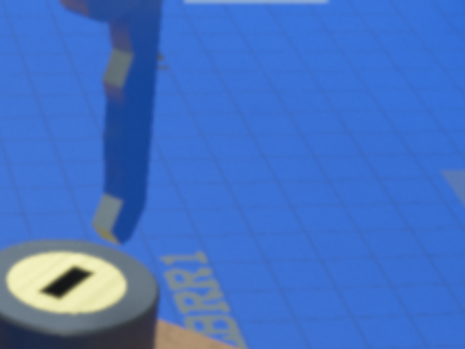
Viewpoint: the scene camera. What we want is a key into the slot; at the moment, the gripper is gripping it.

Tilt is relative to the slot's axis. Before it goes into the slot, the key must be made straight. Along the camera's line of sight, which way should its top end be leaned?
Away from the camera
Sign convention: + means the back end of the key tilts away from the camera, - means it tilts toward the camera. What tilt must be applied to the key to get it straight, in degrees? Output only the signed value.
+4
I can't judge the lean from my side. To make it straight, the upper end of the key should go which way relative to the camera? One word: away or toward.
away
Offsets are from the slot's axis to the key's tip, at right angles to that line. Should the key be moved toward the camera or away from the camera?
away from the camera
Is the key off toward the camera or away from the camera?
toward the camera
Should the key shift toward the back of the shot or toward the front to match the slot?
Toward the back
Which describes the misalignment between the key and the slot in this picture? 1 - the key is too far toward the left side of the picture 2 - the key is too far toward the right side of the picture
2
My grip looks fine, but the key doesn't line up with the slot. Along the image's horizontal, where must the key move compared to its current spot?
To the left of it.
